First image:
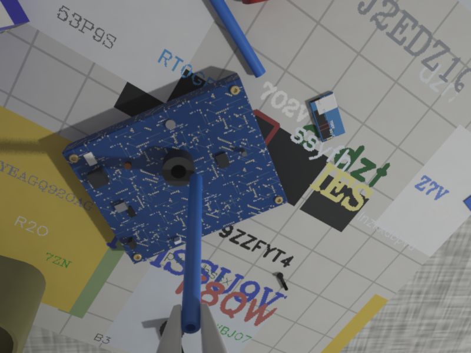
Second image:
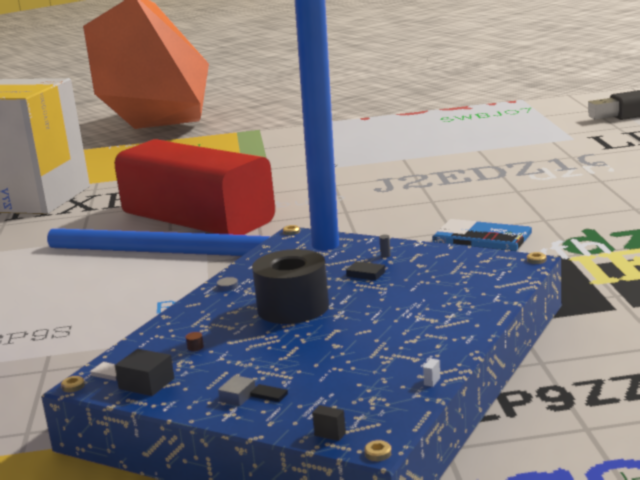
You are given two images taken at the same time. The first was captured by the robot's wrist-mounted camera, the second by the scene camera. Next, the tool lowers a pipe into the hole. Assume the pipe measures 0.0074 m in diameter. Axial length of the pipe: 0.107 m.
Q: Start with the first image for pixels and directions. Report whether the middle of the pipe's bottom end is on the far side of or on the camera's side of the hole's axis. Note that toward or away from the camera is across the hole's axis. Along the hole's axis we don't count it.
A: Far side

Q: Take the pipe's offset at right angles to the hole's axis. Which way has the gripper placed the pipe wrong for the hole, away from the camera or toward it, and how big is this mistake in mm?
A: Away from the camera, 3 mm.

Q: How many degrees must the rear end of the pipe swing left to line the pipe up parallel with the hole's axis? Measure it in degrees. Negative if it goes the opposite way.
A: -3

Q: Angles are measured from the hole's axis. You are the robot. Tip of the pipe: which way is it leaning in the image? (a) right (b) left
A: a

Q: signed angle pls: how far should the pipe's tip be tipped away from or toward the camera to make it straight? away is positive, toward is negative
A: +6°

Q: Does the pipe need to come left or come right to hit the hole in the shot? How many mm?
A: Left, 10 mm

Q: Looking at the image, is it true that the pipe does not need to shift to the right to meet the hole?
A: Yes
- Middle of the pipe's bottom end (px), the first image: (196,178)
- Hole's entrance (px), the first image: (178,172)
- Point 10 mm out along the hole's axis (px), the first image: (178,179)
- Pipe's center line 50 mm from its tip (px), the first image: (194,231)
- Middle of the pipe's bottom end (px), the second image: (325,244)
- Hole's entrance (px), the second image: (288,263)
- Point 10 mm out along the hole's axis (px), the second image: (284,227)
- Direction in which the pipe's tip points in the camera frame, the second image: [0.06, 0.89, 0.46]
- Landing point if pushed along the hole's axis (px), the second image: (326,254)
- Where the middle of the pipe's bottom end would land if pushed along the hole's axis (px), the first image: (195,176)
